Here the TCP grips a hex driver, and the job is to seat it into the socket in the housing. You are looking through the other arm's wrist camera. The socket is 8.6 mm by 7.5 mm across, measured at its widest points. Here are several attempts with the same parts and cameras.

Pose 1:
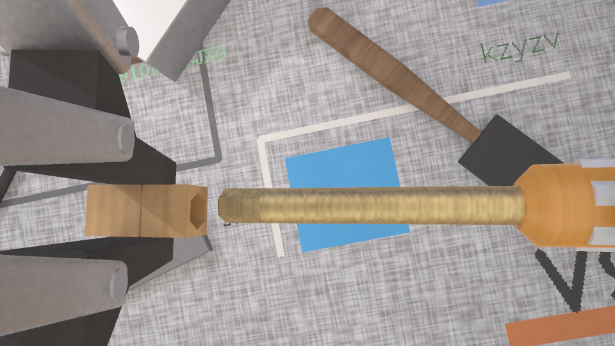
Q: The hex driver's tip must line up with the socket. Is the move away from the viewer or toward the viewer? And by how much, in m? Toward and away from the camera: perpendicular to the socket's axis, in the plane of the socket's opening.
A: Toward, 0.003 m

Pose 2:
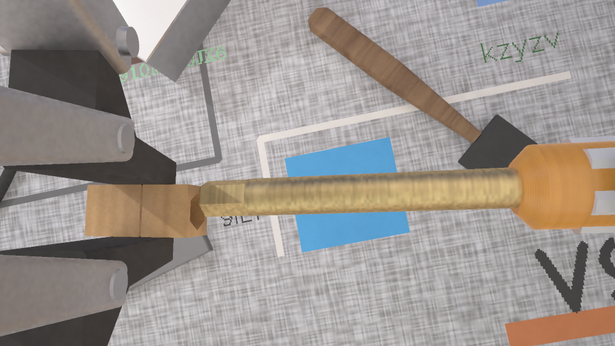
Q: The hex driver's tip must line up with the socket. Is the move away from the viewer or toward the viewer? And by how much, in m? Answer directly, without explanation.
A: Away, 0.003 m

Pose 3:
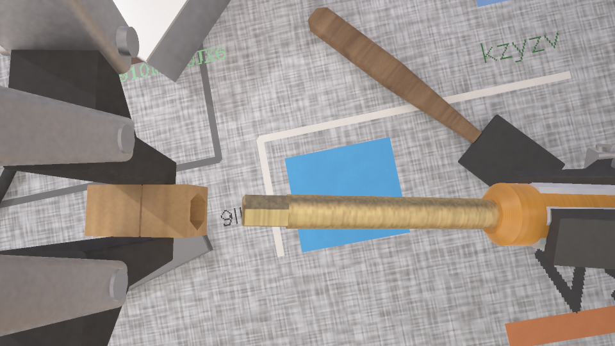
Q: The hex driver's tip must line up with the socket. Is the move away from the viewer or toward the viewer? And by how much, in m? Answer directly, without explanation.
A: Toward, 0.002 m

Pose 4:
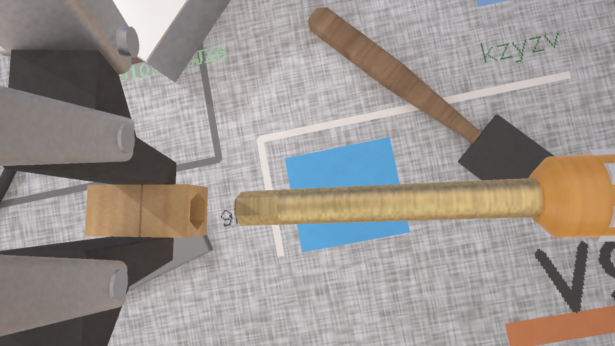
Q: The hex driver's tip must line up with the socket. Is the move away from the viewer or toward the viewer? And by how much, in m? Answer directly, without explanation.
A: Toward, 0.003 m

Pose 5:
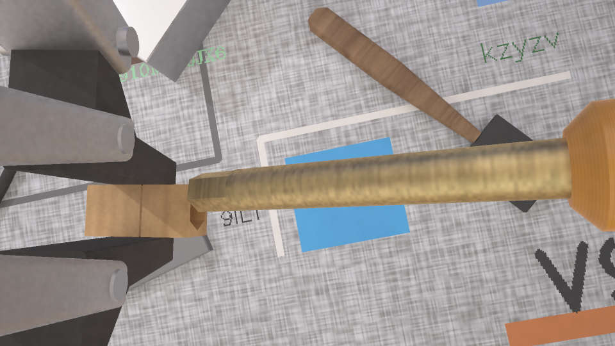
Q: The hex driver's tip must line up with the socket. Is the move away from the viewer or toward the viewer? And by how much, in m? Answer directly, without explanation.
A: Away, 0.009 m

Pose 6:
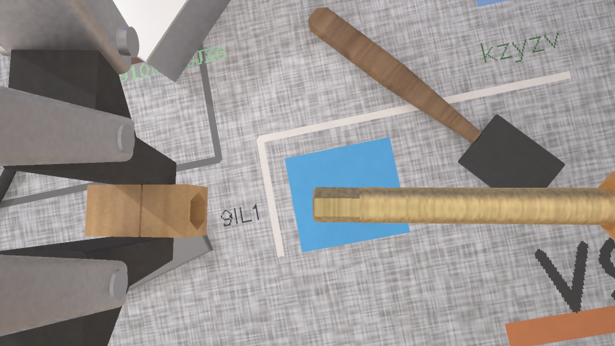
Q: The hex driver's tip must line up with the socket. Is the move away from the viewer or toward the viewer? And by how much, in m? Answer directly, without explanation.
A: Toward, 0.003 m

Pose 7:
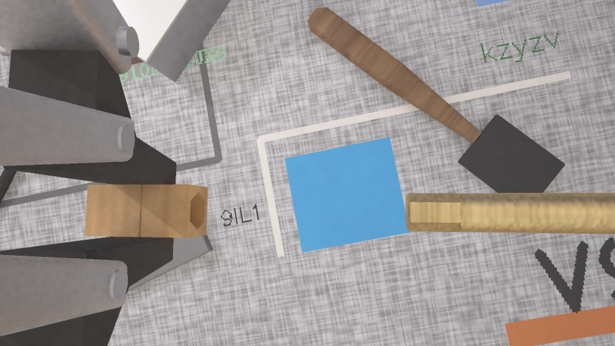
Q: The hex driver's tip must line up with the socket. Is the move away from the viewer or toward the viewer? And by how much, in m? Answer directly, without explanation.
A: 0.000 m

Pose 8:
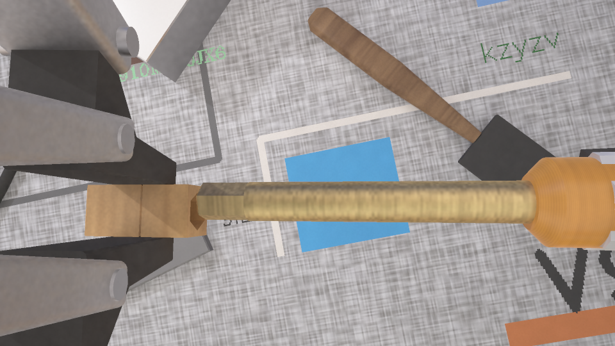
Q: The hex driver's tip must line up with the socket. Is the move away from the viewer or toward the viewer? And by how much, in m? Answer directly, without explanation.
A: Away, 0.006 m
